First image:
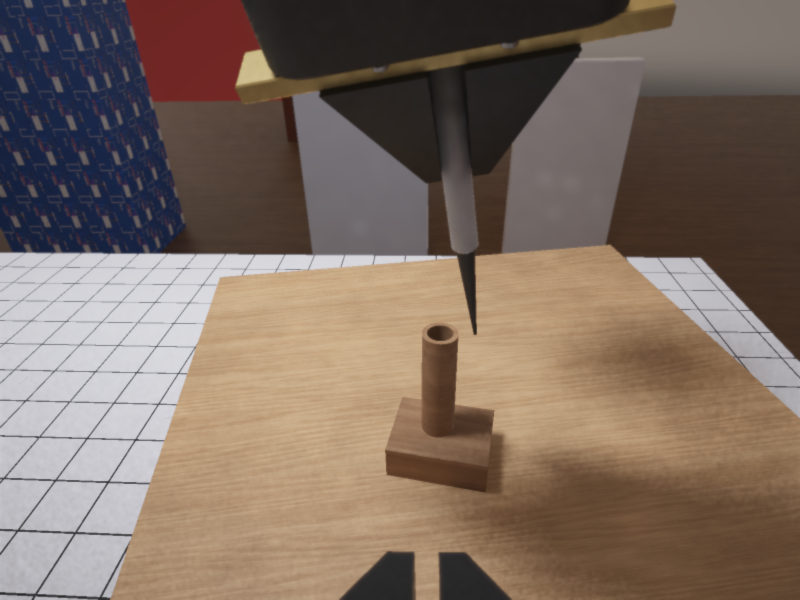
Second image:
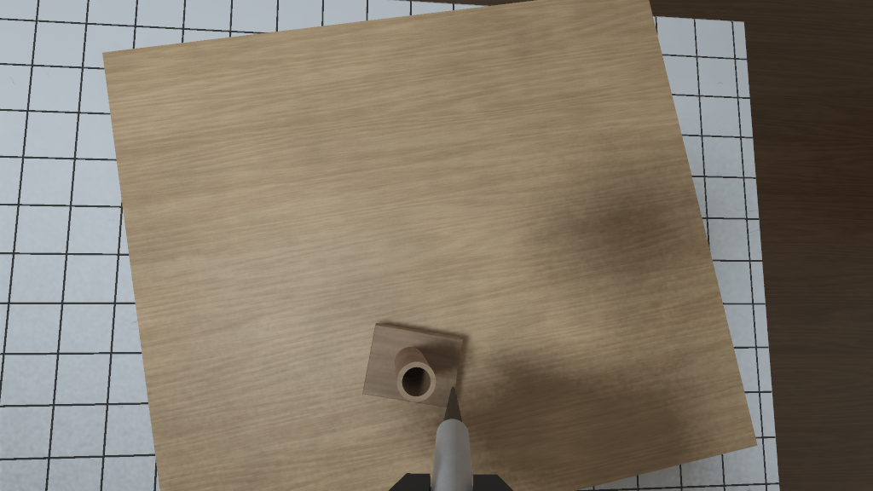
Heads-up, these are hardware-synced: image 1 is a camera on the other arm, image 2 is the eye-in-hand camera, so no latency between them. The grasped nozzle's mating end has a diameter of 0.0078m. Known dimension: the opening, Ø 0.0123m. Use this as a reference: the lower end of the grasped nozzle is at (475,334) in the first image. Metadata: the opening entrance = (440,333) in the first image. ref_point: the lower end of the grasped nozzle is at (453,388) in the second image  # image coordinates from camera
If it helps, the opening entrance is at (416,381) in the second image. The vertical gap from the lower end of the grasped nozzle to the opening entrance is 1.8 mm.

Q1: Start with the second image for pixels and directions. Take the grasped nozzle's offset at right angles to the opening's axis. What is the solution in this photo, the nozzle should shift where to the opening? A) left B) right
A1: A

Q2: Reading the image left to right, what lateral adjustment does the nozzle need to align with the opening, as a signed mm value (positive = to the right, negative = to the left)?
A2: -15.6 mm

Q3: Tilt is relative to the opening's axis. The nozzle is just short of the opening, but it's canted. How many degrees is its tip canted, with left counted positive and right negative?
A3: -9°

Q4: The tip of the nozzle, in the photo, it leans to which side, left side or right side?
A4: right

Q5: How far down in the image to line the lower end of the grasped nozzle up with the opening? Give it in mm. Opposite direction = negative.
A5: -2.7

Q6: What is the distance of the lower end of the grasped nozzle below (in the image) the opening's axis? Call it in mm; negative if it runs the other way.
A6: +2.7

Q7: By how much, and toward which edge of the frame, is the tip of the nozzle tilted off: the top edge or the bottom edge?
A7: 6° toward the top edge
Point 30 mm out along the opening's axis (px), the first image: (441,275)
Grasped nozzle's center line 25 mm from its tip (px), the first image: (470,290)
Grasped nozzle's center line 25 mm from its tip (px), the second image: (452,409)
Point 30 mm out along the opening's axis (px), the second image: (421,397)
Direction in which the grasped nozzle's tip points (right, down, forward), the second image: [0.06, -0.01, 1.00]
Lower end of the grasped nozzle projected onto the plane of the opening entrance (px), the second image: (452,387)
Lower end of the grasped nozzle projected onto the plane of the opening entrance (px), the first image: (474,337)

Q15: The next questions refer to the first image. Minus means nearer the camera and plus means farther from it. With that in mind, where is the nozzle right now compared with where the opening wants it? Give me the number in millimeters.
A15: -1.7 mm

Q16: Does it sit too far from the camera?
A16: No.
